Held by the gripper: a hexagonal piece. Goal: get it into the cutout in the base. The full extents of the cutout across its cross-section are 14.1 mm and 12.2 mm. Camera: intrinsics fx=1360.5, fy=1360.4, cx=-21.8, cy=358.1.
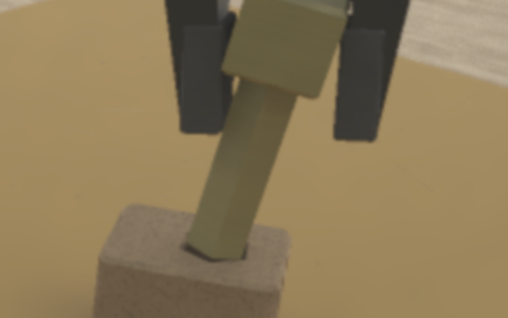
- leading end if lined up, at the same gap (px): [216, 238]
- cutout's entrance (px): [215, 246]
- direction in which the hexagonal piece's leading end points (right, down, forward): [-0.20, 0.81, 0.55]
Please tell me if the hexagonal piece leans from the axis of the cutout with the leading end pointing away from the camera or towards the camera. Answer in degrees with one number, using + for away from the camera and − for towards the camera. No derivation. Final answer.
0.6
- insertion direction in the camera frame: [-0.05, 0.85, 0.52]
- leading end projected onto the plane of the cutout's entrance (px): [214, 252]
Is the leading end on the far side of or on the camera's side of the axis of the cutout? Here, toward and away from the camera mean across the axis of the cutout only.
camera's side
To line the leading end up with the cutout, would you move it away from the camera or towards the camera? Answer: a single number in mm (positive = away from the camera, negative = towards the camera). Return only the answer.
3
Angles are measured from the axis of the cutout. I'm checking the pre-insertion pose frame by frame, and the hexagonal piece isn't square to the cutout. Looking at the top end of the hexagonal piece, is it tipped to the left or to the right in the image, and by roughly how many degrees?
To the right, about 8.7°
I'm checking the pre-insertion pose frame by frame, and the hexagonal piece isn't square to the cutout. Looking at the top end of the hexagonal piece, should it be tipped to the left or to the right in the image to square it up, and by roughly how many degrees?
To the left, about 8.7°
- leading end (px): [215, 244]
